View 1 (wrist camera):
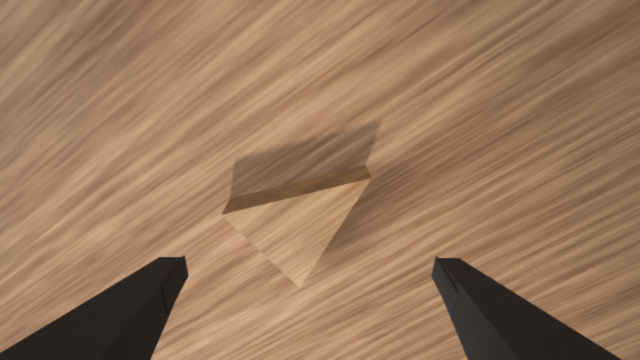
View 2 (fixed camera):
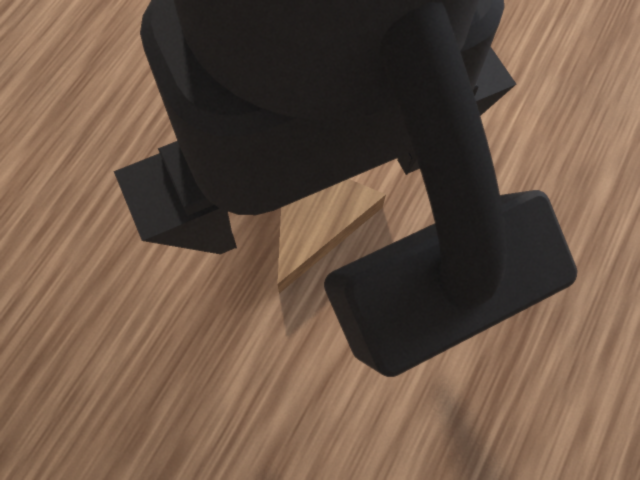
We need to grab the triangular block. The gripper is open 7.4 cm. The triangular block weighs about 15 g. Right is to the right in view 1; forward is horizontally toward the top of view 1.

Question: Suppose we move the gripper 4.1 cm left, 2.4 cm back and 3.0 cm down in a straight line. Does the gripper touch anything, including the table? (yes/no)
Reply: no
